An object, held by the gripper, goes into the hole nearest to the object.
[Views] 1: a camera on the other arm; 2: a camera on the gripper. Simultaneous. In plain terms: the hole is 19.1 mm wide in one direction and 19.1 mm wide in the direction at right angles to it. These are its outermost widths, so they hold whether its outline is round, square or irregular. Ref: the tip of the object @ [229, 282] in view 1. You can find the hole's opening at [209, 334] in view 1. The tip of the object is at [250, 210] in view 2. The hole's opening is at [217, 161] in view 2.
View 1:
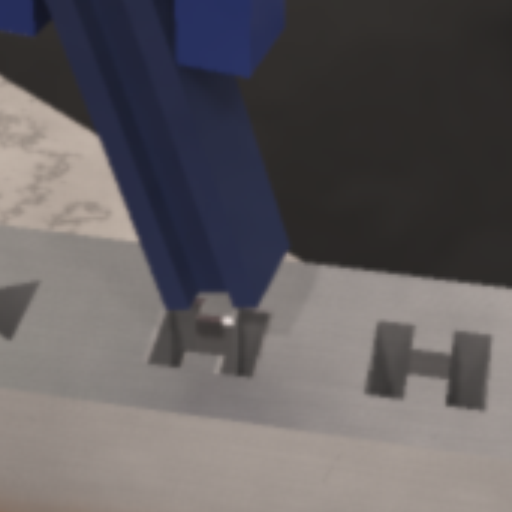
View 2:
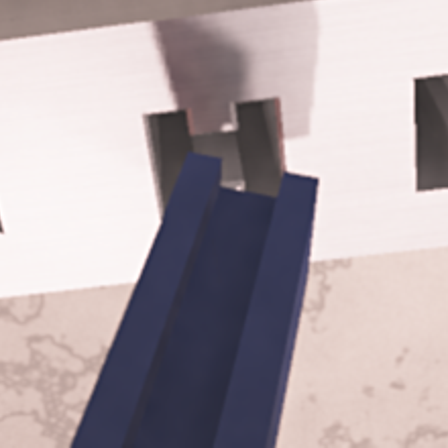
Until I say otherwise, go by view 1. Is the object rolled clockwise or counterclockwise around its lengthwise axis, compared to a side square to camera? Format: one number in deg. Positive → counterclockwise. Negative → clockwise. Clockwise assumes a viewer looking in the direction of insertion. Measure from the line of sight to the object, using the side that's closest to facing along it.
-30.7
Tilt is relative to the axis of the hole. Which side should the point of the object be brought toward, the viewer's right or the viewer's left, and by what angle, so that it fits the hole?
The viewer's left, 17.4°
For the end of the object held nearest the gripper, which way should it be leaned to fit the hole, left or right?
right
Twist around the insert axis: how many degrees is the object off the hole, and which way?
8.6°, clockwise
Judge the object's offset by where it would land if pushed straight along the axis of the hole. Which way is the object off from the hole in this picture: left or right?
right
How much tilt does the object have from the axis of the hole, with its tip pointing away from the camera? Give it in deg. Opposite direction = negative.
-4.2
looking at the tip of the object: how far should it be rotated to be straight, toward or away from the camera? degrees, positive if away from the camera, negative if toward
+4.2°
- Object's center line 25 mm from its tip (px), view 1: [187, 162]
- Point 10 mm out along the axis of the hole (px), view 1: [210, 291]
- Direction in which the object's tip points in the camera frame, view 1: [0.28, 0.79, 0.55]
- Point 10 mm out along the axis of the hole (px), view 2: [224, 204]
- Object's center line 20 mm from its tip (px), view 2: [219, 319]
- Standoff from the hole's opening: 12.3 mm
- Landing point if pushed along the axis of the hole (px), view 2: [240, 156]
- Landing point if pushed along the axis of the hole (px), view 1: [229, 336]
